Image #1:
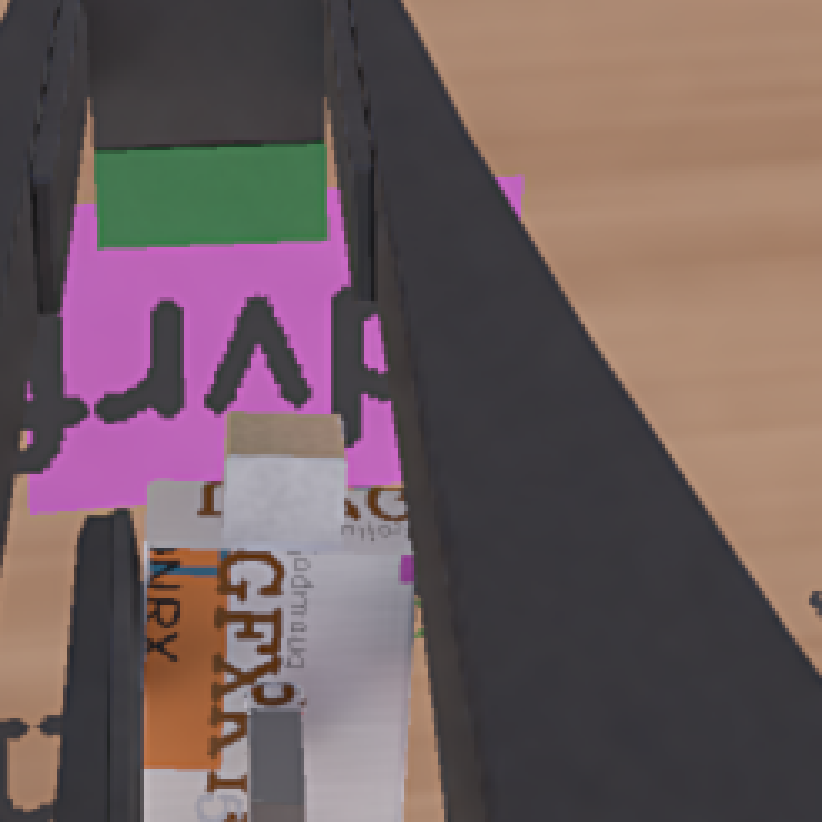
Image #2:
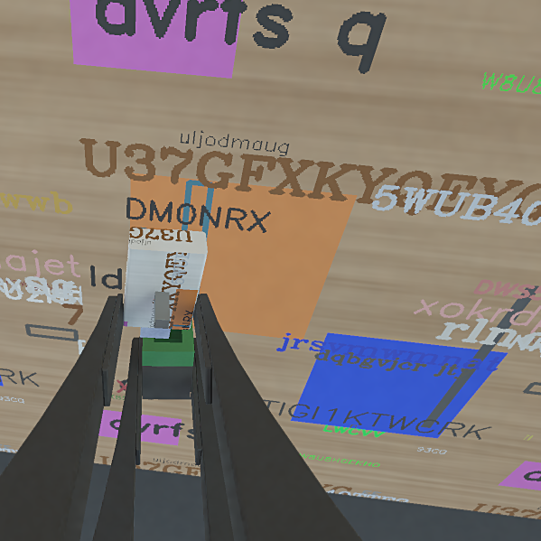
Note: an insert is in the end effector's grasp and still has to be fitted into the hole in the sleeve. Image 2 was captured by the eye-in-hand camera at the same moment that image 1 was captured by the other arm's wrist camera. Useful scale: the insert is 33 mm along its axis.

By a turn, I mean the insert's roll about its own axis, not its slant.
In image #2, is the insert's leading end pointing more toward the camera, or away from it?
away
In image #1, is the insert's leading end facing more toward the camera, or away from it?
toward
